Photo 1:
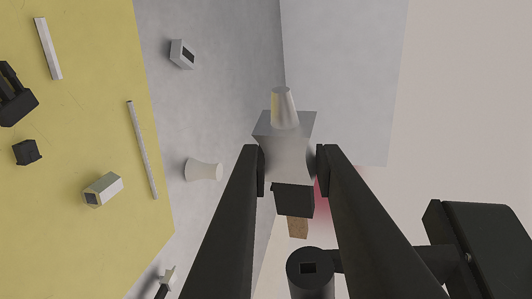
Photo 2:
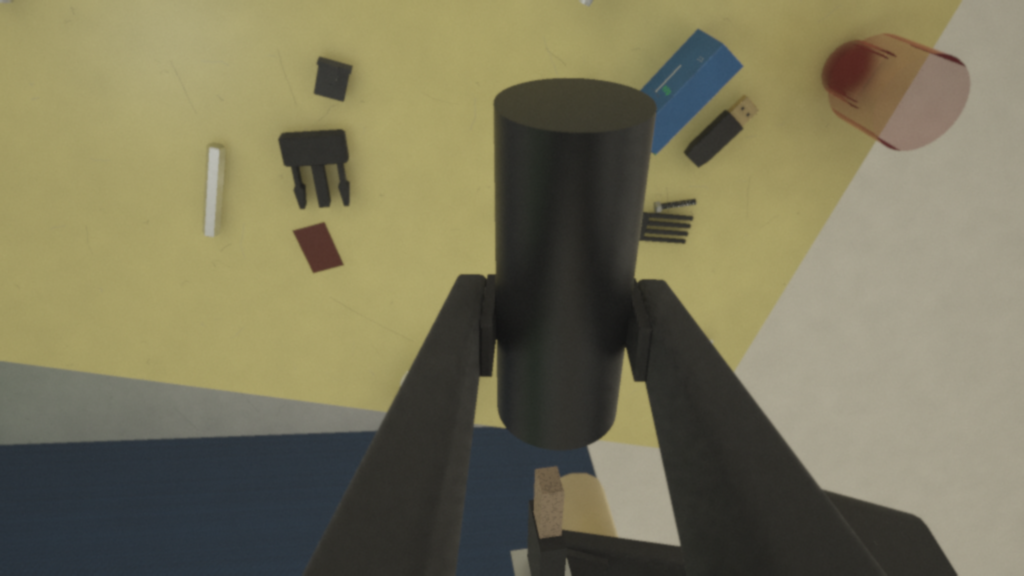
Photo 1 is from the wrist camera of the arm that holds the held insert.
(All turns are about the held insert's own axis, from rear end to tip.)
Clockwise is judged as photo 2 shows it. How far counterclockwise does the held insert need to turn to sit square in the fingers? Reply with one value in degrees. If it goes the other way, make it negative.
-14
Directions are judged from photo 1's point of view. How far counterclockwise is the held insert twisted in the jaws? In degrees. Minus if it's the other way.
-14
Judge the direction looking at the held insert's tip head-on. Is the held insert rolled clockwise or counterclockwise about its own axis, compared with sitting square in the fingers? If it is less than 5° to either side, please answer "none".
counterclockwise
